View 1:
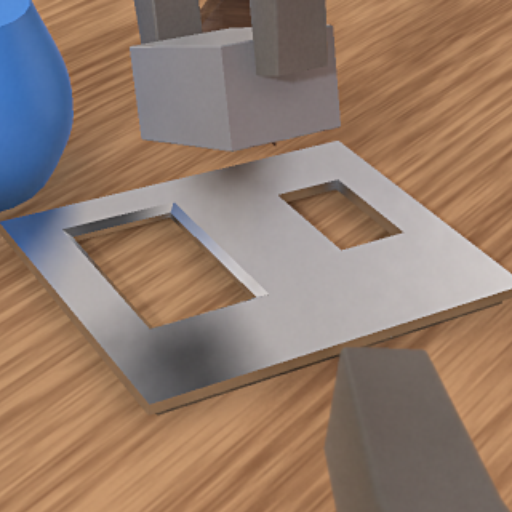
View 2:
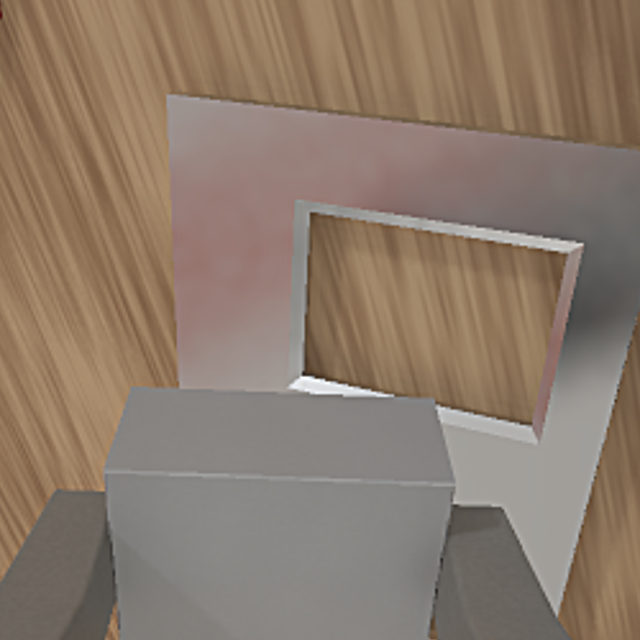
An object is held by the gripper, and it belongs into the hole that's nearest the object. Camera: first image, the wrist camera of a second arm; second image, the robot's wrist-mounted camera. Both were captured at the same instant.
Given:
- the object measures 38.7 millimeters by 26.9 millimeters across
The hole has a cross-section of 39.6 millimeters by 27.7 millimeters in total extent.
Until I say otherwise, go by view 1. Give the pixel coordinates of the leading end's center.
(236, 134)

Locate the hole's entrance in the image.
(162, 261)

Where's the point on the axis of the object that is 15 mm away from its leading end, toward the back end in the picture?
(229, 63)

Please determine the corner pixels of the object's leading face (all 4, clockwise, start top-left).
(141, 140), (241, 118), (340, 127), (232, 152)

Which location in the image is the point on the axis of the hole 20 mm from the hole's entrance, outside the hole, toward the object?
(169, 187)

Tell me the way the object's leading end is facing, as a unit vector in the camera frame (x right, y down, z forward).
[0.14, 0.93, 0.33]

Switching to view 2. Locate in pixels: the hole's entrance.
(418, 323)

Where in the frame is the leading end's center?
(279, 480)

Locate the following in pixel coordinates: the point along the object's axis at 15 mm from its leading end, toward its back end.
(277, 545)

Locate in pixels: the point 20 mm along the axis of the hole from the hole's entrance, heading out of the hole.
(375, 373)

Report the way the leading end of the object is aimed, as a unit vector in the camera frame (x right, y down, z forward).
[0.02, -0.58, 0.81]

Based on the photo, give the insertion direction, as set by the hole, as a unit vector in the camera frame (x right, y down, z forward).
[0.42, -0.52, 0.75]

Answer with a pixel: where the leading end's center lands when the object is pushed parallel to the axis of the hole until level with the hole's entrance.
(368, 380)

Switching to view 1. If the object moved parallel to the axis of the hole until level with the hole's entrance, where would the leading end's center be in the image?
(219, 266)

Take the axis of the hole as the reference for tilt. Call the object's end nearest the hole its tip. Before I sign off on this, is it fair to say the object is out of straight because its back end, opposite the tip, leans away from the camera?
Yes

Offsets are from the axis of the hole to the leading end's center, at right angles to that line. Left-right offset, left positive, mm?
-14 mm

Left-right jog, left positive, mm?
14 mm

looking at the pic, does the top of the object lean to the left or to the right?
left

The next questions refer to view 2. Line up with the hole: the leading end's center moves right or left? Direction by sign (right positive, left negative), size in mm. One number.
+8

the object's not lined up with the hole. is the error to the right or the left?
to the left
